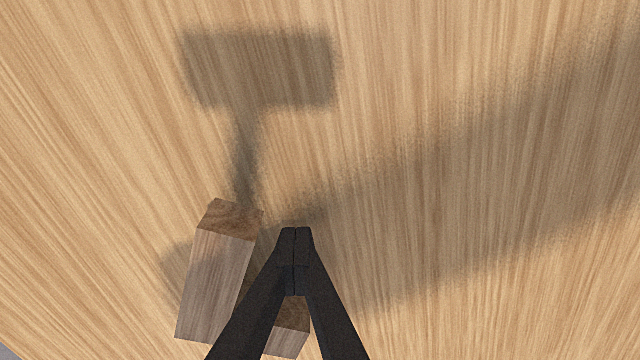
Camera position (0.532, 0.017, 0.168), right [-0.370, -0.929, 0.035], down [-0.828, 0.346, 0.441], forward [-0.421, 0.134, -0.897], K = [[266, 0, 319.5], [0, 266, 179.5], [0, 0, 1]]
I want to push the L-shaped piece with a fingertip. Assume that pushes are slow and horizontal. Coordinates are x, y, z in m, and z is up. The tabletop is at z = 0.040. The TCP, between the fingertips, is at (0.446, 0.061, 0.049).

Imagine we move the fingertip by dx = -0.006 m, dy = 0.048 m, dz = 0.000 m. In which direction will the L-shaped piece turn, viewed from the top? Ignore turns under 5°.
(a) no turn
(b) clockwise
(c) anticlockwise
c
